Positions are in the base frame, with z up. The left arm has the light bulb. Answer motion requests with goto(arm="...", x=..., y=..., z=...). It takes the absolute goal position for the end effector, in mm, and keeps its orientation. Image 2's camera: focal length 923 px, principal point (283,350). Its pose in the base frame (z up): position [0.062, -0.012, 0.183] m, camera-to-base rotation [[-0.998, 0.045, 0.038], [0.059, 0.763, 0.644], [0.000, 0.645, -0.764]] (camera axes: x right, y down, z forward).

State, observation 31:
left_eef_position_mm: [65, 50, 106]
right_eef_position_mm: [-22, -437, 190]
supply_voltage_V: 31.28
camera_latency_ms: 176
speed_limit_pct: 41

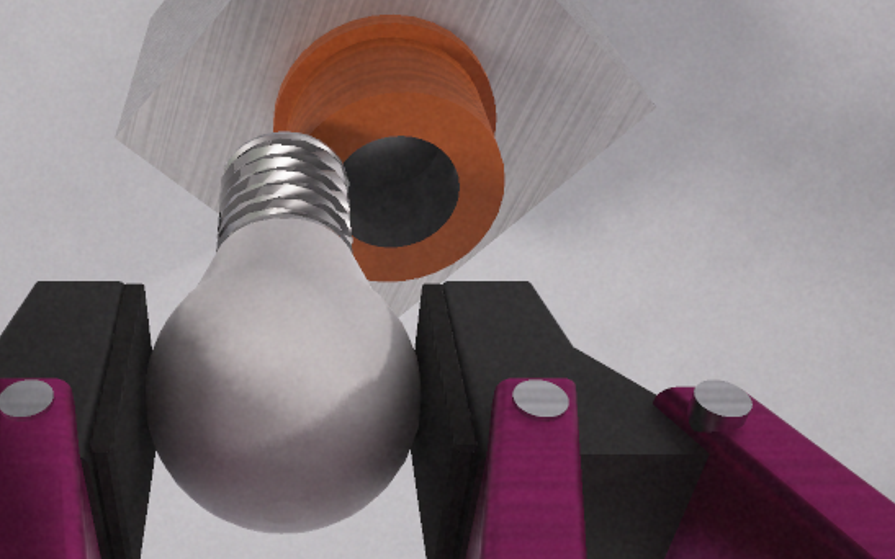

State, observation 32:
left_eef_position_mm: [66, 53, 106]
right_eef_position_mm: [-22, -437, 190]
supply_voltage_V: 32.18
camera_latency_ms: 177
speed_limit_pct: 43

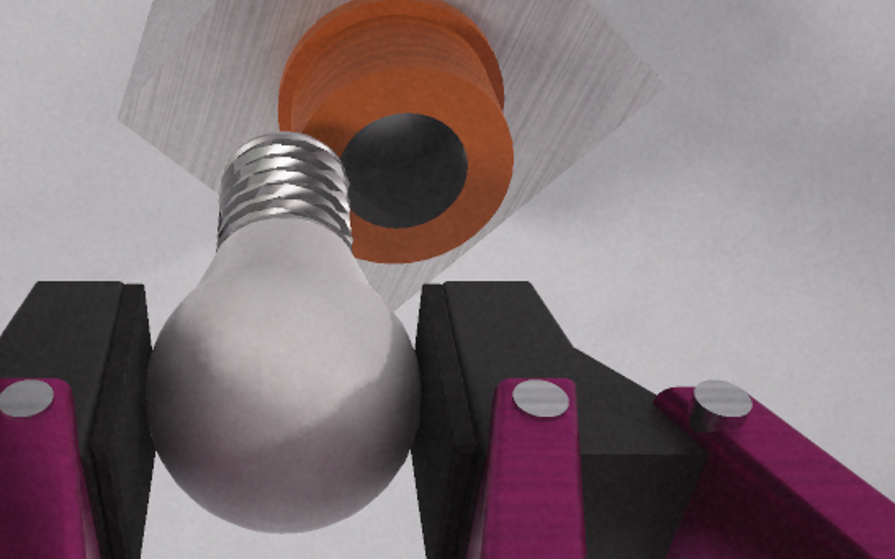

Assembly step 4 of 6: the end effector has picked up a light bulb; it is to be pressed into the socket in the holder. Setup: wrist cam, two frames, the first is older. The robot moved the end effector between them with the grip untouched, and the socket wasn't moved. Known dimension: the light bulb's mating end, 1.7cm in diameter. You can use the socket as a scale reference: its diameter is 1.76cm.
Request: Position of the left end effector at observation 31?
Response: [65, 50, 106]
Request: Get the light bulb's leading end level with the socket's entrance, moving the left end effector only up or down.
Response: goto(arm="left", x=66, y=53, z=103)
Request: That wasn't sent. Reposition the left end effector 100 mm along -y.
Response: goto(arm="left", x=66, y=-47, z=106)
